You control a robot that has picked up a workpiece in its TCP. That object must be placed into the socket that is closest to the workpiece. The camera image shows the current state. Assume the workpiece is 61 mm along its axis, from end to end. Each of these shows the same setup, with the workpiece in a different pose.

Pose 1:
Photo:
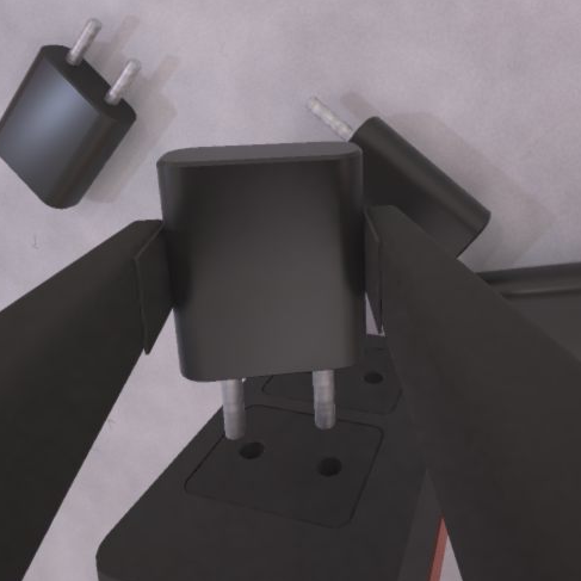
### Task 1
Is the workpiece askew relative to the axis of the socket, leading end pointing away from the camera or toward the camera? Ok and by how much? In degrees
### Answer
away, 2 degrees

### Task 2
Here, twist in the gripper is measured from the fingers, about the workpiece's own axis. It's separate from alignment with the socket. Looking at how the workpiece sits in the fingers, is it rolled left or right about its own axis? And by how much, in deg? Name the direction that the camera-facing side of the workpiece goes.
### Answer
0 degrees

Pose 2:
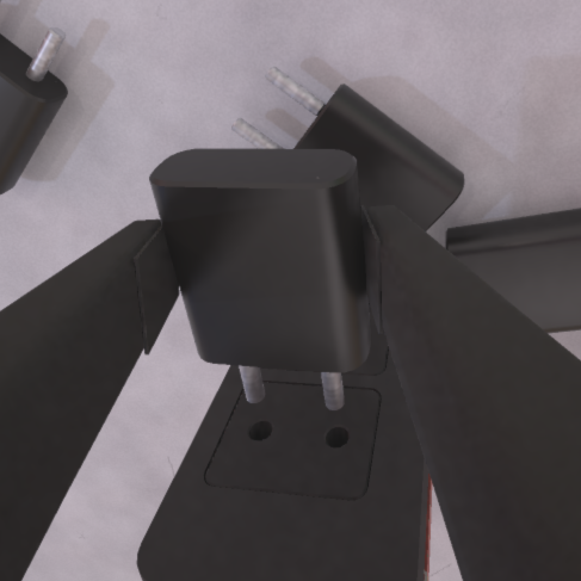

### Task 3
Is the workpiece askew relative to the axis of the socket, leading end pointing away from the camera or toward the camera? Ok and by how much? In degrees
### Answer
away, 2 degrees

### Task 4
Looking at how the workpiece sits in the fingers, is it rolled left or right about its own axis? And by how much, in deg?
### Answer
left, 16 degrees

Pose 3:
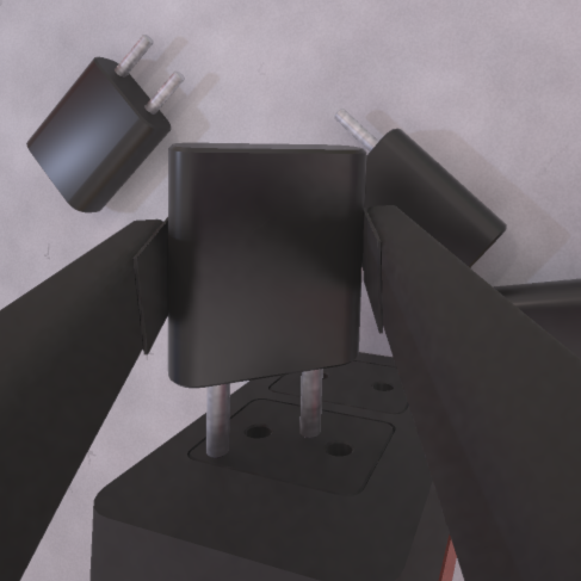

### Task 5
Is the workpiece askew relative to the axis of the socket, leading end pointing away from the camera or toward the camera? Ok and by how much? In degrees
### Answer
away, 6 degrees

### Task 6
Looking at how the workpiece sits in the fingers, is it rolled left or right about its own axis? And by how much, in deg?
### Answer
right, 15 degrees

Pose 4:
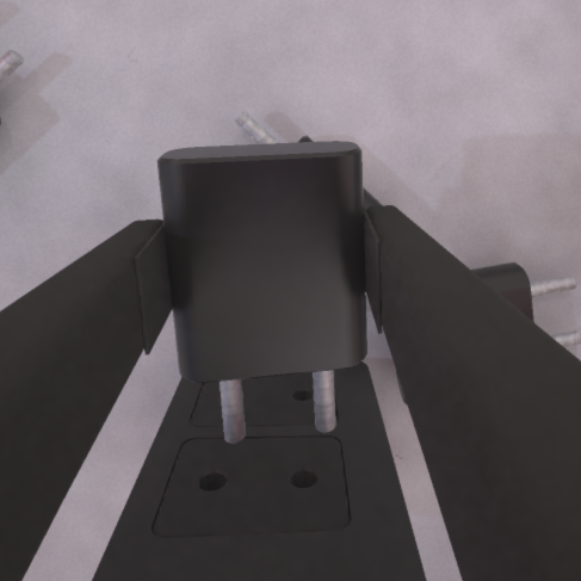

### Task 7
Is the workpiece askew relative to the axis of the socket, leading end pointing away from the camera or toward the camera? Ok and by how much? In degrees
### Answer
away, 5 degrees

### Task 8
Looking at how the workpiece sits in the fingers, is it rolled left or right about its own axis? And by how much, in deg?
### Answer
0 degrees

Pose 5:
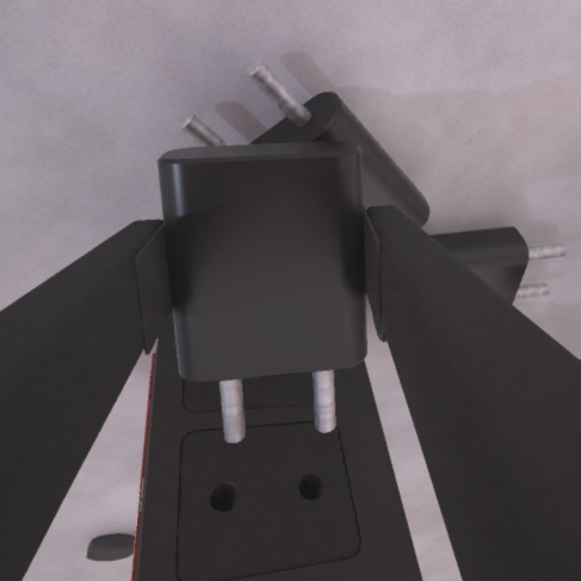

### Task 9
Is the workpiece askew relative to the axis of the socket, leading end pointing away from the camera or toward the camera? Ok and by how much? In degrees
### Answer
toward, 19 degrees

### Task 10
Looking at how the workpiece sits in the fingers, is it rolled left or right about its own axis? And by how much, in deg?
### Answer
0 degrees

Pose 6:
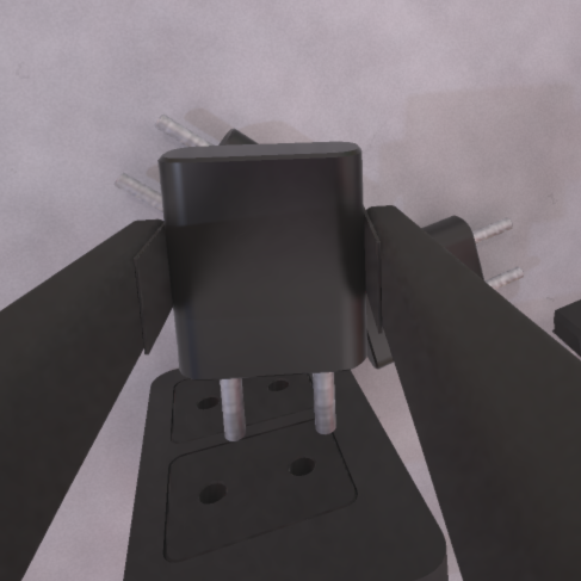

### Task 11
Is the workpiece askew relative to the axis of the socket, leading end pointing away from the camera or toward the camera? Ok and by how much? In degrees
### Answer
away, 3 degrees

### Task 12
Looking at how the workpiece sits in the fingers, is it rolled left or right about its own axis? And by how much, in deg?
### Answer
left, 3 degrees

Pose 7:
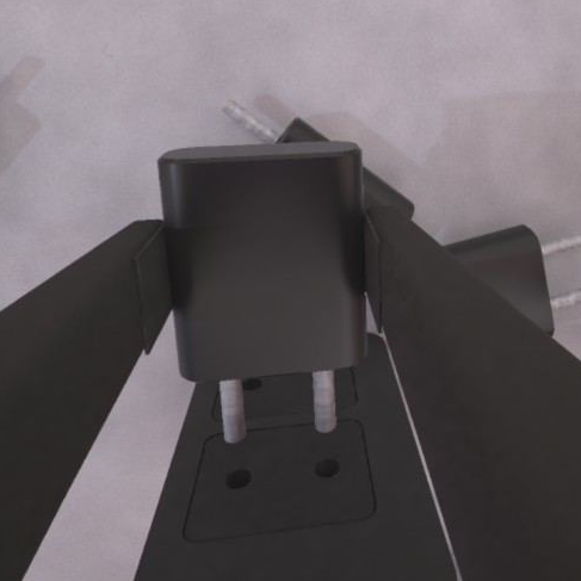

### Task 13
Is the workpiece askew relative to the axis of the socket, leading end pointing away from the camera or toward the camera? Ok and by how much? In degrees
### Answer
0 degrees

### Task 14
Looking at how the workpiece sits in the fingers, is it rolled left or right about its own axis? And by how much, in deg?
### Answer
0 degrees

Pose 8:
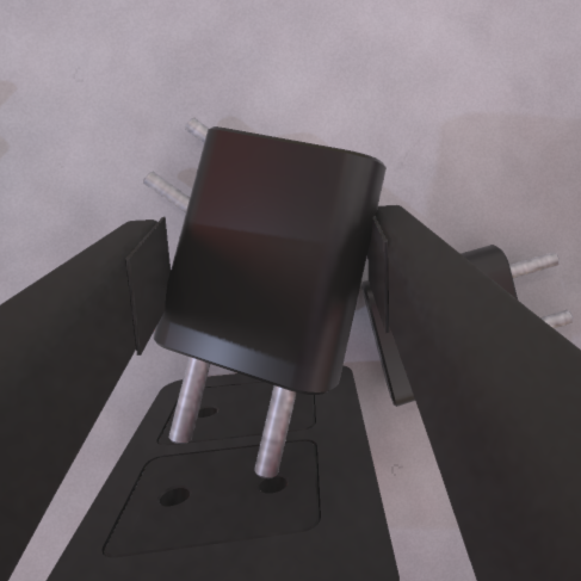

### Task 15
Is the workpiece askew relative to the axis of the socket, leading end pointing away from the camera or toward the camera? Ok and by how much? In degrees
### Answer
toward, 3 degrees

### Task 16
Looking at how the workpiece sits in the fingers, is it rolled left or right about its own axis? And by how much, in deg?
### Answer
left, 23 degrees
